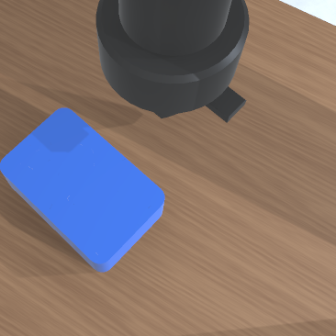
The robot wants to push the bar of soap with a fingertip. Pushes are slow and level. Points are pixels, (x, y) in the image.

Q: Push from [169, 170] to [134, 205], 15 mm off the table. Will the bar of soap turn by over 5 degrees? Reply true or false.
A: true
